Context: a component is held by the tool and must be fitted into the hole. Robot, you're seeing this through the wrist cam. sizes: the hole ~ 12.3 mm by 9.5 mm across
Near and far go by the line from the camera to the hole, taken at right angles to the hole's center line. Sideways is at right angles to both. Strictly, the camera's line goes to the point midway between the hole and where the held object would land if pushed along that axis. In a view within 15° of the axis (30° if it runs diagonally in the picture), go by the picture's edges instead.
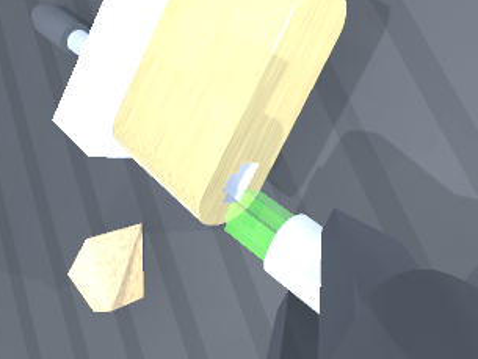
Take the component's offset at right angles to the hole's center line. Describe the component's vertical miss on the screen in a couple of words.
Too far down
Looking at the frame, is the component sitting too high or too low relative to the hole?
Too low
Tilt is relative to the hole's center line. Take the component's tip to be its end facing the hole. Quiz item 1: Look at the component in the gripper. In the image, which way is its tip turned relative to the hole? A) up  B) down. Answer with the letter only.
B
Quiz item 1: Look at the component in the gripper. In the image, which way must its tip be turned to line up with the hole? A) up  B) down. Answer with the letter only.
A
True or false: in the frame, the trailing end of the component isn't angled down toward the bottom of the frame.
True
